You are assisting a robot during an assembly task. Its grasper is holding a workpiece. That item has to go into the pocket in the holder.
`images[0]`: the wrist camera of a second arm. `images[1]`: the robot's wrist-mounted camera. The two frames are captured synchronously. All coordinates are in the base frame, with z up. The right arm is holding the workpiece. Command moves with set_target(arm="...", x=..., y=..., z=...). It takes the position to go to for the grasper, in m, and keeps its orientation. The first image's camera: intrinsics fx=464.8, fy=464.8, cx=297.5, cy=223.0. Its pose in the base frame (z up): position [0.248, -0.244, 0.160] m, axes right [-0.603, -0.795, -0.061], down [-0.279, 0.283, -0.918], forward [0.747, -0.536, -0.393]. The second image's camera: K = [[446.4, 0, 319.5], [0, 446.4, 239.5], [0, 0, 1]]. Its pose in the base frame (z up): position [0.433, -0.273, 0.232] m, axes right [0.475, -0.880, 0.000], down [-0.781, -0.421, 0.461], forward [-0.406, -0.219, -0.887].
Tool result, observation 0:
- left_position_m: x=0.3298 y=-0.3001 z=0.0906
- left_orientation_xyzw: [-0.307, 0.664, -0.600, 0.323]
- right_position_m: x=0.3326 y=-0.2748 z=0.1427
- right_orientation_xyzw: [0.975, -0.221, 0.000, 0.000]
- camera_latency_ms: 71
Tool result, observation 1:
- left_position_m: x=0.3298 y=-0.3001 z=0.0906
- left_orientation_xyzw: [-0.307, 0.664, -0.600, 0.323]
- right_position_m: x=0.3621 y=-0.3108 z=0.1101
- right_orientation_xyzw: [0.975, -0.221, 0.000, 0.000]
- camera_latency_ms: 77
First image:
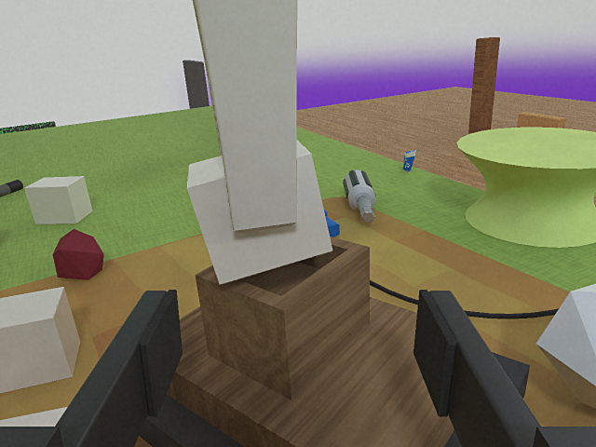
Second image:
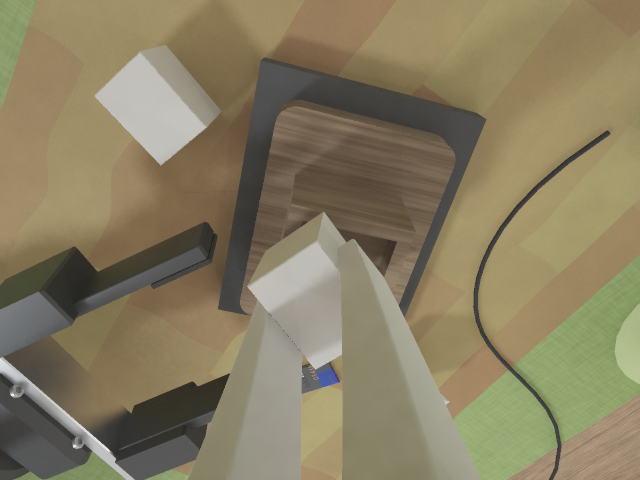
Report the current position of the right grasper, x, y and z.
x=0.3621 y=-0.3108 z=0.1101
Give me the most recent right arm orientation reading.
[0.975, -0.221, 0.000, 0.000]
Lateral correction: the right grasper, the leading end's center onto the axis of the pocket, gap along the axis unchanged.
set_target(arm="right", x=0.3642, y=-0.3174, z=0.1101)
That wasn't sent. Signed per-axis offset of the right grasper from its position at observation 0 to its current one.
x=0.0295 y=-0.0360 z=-0.0326
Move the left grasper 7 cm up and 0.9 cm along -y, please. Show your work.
Now at x=0.3298 y=-0.3001 z=0.0906
Move by x=0.0000 y=-0.0090 z=0.0700
x: 0.3298 + 0.0000 = 0.3298
y: -0.3001 - 0.0090 = -0.3091
z: 0.0906 + 0.0700 = 0.1606
So: set_target(arm="left", x=0.3298, y=-0.3091, z=0.1606)
